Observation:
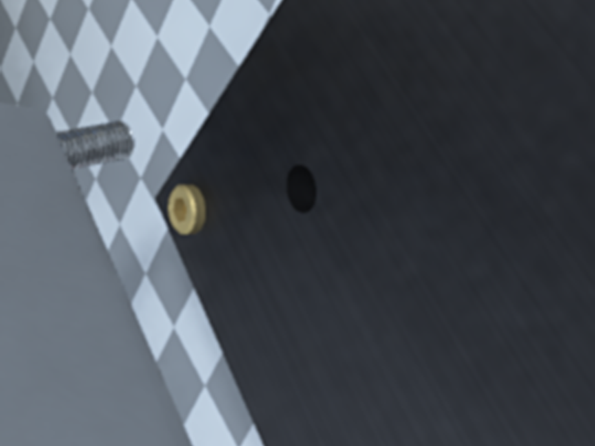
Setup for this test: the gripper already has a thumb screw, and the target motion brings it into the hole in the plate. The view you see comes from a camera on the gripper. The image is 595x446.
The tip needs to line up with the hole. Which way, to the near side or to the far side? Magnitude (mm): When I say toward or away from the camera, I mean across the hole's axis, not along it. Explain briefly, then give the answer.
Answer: Tip at [122, 139], hole at [301, 188]
Gap along the axis ≈ 8.1 mm
Pushed straight in, it lands at [187, 137]
Its miss has a component of 108.9 px to the far side
Scale that way ≈ 6.03 px/mm
Offset = 108.9 / 6.03 = 18.1 mm
Answer: near side, 18.1 mm
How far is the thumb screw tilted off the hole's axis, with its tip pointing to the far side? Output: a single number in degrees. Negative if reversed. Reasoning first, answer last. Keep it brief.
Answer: If it were straight, the thumb screw would be seen about 59° from end-on
It's seen about 50° from end-on
Its back end leans 59 - 50 = 9° to the near side, so its tip points to the far side
Answer: +9
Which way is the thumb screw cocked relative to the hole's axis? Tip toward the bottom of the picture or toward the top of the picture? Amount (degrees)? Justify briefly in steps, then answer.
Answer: Tip at [122, 139]
10 mm back along its center line: [46, 153]
If it were straight, that would be at [36, 142]
The difference has a component of 12.4 px toward the bottom of the picture
At about 10.48 px/mm, that's 12.4 / 10.48 = 1.2 mm
Its back end leans asin(1.2 / 10) = 7° that way, so its tip points toward the top of the picture
Answer: up, 7°
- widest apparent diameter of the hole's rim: 49 px
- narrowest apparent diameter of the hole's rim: 30 px
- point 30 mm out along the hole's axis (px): [10, 204]
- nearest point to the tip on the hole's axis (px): [230, 192]
